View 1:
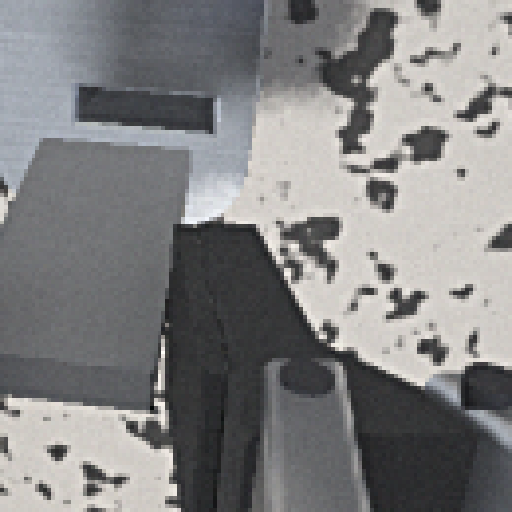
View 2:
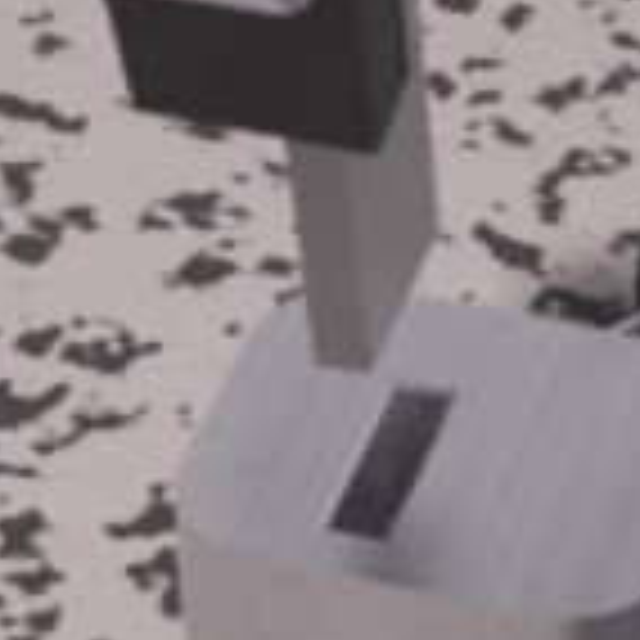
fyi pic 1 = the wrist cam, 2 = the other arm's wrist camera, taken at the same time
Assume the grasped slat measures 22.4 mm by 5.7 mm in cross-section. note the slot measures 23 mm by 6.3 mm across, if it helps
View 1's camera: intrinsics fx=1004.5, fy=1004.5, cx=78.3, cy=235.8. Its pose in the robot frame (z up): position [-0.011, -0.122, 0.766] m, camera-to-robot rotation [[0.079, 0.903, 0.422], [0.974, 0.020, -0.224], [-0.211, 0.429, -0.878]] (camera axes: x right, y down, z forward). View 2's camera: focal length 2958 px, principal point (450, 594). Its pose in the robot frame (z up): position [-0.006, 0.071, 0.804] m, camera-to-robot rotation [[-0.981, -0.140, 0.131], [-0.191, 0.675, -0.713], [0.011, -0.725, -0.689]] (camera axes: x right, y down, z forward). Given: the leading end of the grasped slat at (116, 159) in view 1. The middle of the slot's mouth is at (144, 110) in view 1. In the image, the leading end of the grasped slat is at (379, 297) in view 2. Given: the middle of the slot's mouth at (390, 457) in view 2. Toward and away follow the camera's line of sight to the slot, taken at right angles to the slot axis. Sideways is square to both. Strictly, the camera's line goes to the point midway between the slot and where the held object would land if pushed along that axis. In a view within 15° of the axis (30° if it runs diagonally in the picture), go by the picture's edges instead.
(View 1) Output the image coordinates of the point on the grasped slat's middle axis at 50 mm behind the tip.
(52, 361)

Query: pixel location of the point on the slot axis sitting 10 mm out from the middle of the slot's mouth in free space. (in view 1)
(134, 130)

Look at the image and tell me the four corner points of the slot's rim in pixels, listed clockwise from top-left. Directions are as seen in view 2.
(394, 382), (452, 394), (384, 537), (324, 524)

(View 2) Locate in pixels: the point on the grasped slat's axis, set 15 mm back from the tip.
(364, 172)

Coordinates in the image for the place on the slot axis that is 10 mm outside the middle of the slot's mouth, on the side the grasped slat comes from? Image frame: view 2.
(389, 381)

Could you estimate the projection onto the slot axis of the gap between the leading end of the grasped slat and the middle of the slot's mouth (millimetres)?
19 mm

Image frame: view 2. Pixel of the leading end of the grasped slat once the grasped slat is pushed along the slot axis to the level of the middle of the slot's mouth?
(380, 447)

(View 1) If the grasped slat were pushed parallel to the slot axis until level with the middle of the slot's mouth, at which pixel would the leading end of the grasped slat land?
(136, 118)

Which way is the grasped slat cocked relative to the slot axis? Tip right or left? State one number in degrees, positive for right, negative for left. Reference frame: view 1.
-4

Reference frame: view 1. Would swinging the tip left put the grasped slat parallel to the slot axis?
No

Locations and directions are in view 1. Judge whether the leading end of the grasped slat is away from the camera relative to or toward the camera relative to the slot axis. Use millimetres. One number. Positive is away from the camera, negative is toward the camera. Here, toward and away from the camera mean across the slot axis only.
2

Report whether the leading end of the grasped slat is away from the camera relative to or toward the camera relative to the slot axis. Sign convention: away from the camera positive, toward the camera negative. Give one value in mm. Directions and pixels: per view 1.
2

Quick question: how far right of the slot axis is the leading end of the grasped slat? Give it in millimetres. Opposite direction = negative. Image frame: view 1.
-1

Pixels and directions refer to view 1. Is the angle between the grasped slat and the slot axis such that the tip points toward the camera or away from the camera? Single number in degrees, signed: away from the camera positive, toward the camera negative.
-3
